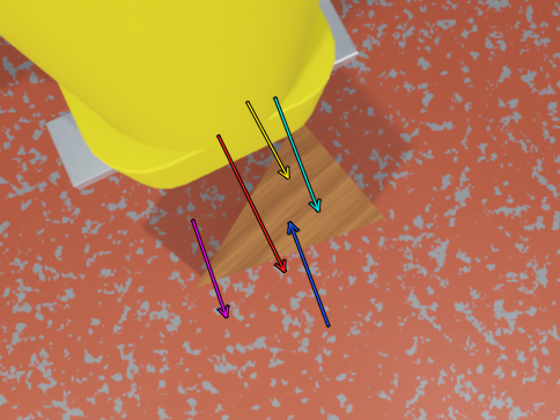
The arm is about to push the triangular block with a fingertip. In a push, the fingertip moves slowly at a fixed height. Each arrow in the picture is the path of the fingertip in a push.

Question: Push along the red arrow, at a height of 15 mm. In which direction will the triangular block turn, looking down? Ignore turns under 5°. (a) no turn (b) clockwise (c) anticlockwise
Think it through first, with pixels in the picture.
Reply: The push goes from (218, 135) to (284, 270).
In the picture, it goes mostly down.
The center of mass is at (289, 209).
The push's line passes left of the center of mass.
Pushing down, left of the center of mass, turns it counterclockwise.
Answer: c
